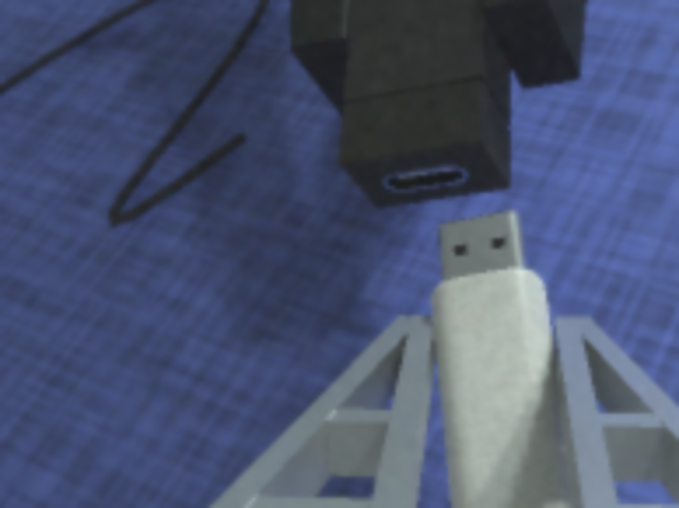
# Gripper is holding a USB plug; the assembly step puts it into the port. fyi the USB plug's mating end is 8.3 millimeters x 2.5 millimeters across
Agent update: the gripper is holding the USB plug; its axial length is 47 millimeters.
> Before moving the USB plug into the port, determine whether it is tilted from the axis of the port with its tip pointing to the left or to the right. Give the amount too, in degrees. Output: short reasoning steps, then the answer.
Tip at [478, 221]
20 mm back along its center line: [503, 422]
If it were straight, that would be at [474, 423]
The difference has a component of 29.5 px to the right
At about 11.43 px/mm, that's 29.5 / 11.43 = 2.6 mm
Its tail end leans asin(2.6 / 20) = 7° that way, so its tip points to the left
Answer: Left, 7°
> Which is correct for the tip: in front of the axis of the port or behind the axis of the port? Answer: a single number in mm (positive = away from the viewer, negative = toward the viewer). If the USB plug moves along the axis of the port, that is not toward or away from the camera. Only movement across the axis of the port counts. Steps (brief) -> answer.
Tip at [478, 221], port at [424, 178]
Gap along the axis ≈ 10.9 mm
Pushed straight in, it lands at [480, 125]
Its miss has a component of 54.6 px toward the viewer
Scale that way ≈ 4.92 px/mm
Offset = 54.6 / 4.92 = 11.1 mm
Answer: -11.1
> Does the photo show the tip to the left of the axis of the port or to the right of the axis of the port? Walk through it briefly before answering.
Tip at [478, 221], port at [424, 178]
Gap along the axis ≈ 10.9 mm
Pushed straight in, it lands at [480, 125]
Its miss has a component of 53.3 px to the right
Scale that way ≈ 9.46 px/mm
Offset = 53.3 / 9.46 = 5.6 mm
Answer: Right
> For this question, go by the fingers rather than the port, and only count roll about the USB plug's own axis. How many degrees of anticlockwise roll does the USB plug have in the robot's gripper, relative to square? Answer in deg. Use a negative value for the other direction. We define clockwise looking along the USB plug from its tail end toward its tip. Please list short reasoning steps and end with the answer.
Across its tip, its midline runs from [437, 228] to [520, 213]
Square in the fingers, that would run from [436, 225] to [520, 216]
So it's rolled about 11° anticlockwise
Answer: 11
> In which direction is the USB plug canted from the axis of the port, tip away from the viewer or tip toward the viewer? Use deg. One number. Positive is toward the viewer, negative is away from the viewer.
0
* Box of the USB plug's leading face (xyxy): [436, 209, 520, 232]
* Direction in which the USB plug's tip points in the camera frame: [-0.08, -0.87, 0.48]
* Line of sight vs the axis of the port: 60°
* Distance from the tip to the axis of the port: 12.5 mm
